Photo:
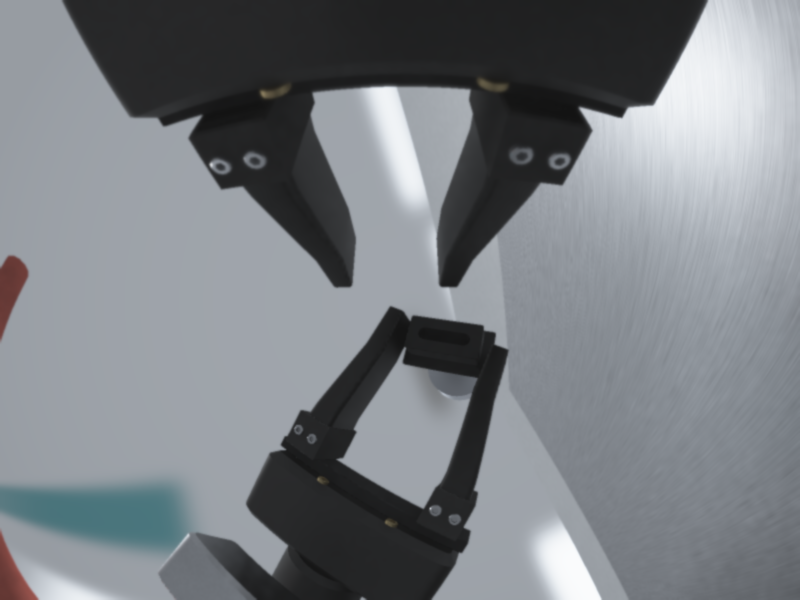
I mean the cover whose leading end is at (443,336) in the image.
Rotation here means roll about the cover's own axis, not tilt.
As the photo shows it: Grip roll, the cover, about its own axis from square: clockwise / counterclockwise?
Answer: Counterclockwise
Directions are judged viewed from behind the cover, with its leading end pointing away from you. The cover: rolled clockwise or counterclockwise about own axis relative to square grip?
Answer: Clockwise
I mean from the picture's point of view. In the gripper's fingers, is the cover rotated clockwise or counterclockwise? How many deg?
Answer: Counterclockwise, 12°
